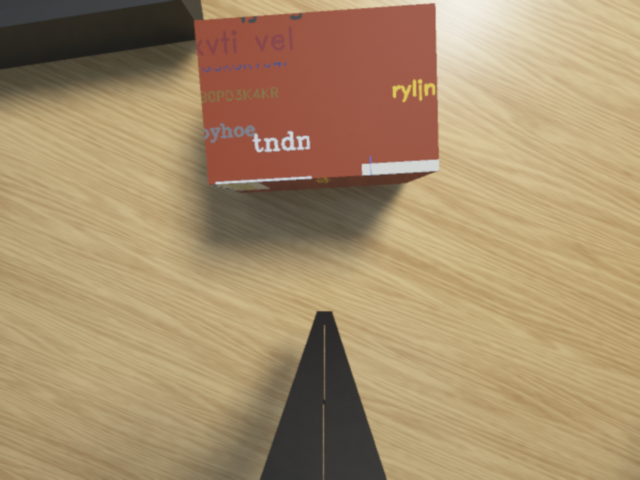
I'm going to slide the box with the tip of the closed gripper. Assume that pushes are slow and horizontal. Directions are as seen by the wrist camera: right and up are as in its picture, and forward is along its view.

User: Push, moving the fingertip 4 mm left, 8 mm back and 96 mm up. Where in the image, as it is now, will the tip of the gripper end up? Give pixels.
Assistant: (316, 133)

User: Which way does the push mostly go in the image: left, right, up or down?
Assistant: up

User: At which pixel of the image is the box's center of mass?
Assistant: (319, 116)

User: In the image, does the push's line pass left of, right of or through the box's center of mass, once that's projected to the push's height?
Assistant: Through it

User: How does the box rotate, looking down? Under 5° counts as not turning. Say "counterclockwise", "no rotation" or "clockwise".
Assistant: no rotation

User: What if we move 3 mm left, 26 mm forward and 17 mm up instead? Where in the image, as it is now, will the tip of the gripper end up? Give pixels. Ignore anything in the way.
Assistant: (318, 281)

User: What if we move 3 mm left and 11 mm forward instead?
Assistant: (318, 315)

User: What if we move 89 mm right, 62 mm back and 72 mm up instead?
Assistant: (606, 149)

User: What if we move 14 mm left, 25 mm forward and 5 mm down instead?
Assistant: (300, 317)

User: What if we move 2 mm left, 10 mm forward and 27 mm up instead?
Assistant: (321, 268)

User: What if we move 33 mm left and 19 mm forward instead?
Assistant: (268, 311)
